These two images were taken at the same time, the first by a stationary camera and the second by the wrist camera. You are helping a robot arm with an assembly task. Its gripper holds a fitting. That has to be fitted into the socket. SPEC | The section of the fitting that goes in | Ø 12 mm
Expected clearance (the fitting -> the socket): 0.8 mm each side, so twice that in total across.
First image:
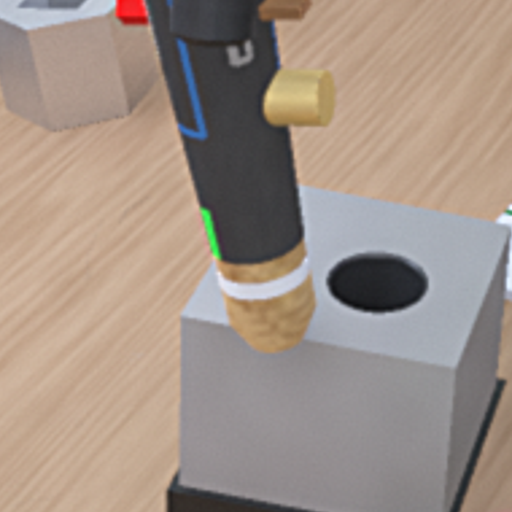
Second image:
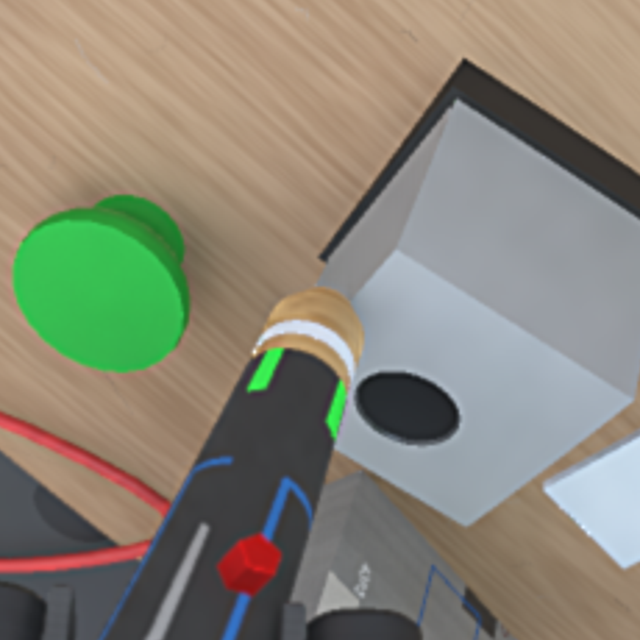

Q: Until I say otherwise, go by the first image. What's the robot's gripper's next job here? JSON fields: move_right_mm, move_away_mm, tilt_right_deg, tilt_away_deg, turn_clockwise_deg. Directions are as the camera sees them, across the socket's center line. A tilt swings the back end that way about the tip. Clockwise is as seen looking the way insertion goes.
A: {"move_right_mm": 13.5, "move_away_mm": 14.4, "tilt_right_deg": 11, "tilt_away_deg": -3, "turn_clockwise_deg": 0}
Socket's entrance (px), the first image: (377, 282)
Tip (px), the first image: (277, 336)
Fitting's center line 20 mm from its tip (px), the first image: (252, 214)
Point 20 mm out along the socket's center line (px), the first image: (385, 168)
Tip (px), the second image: (324, 312)
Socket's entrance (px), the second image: (406, 409)
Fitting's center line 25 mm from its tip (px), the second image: (273, 440)
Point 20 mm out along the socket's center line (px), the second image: (361, 527)
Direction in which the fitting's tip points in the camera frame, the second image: [0.31, -0.46, 0.83]
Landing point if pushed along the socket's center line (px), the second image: (327, 305)
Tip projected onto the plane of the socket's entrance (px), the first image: (277, 343)
